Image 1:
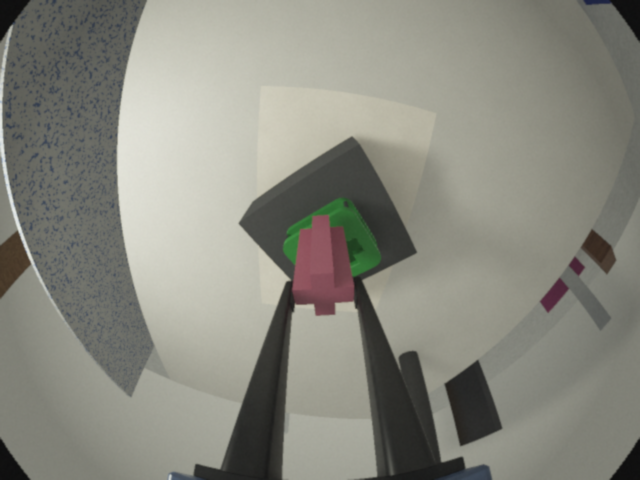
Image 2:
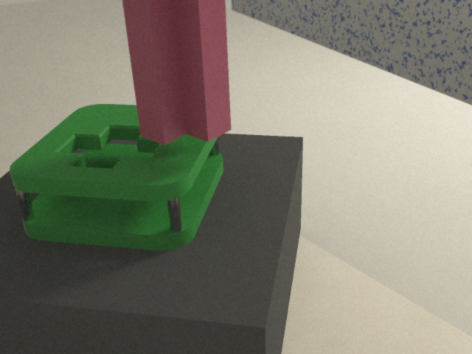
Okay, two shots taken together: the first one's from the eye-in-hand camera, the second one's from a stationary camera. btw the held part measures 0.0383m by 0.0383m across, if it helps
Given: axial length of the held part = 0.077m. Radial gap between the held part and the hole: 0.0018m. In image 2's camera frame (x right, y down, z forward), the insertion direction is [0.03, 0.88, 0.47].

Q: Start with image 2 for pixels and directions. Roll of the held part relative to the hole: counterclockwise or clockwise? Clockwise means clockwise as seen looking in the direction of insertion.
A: Clockwise
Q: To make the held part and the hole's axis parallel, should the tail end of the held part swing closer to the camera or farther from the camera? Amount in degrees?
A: Farther, 1 degree
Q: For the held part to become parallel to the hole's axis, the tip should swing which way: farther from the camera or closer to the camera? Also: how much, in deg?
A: Closer, 1 degree
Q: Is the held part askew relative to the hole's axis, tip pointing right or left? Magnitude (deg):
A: Right, 1 degree
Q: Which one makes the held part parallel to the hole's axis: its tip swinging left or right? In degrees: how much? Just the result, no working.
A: Left, 1 degree
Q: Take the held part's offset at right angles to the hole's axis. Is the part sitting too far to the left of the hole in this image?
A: No
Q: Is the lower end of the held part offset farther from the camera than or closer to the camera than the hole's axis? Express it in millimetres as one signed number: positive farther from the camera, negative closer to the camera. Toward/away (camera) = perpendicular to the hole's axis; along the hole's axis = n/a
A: -12.6
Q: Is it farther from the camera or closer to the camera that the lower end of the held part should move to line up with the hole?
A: Farther
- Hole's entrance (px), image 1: (341, 253)
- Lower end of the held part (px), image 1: (322, 234)
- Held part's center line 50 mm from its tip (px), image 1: (323, 269)
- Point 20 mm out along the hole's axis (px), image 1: (342, 266)
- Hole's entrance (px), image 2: (110, 144)
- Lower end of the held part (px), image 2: (185, 124)
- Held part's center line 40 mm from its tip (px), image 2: (177, 29)
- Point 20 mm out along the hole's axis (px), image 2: (103, 102)
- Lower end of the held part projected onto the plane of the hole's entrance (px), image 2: (187, 148)
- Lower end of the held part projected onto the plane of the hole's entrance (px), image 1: (322, 228)
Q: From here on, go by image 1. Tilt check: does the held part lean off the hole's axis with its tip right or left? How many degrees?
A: Left, 1 degree
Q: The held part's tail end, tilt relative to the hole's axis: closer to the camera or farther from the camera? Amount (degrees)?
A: Closer, 1 degree
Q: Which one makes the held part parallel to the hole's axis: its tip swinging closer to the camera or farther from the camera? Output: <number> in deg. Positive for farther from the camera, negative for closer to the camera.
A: -1
